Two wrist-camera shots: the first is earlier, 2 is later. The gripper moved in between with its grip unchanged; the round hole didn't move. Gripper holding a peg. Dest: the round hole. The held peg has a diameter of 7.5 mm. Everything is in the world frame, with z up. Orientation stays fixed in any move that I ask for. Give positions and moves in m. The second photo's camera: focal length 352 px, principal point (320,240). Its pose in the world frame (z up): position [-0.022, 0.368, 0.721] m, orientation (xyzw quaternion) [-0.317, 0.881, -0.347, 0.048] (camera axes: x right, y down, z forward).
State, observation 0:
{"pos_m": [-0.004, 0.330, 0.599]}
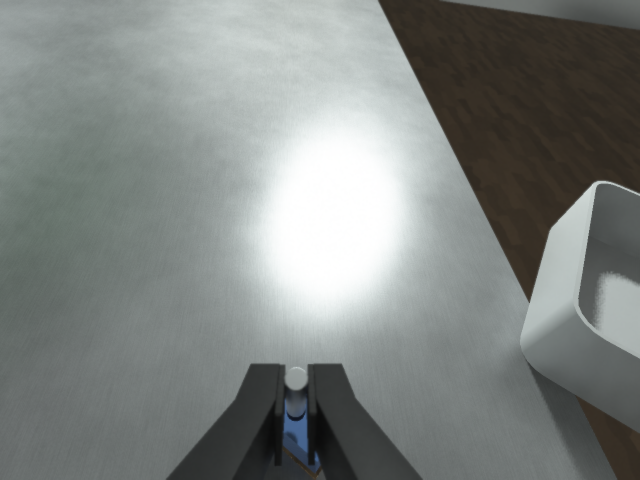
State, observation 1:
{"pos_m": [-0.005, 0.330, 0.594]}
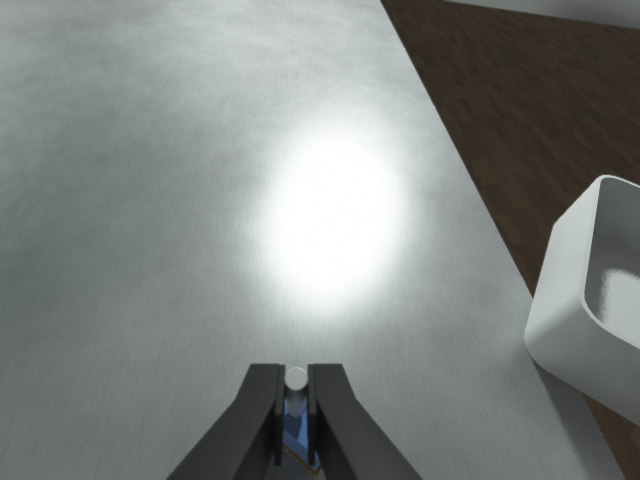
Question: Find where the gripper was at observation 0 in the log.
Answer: [-0.004, 0.330, 0.599]
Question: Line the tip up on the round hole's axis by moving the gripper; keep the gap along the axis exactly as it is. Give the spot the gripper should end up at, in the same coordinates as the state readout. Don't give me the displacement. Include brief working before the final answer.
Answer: Now at [-0.005, 0.330, 0.594]
Move by [0.001, -0.001, 0.000]
x: -0.005 + 0.001 = -0.004
y: 0.330 - 0.001 = 0.329
z: 0.594 + 0.000 = 0.594
Answer: [-0.004, 0.329, 0.594]
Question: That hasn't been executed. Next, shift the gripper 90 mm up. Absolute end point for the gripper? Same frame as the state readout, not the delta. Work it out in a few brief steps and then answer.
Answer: Now at [-0.005, 0.330, 0.594]
Move by [0.000, 0.000, 0.090]
x: -0.005 + 0.000 = -0.005
y: 0.330 + 0.000 = 0.330
z: 0.594 + 0.090 = 0.684
Answer: [-0.005, 0.330, 0.684]
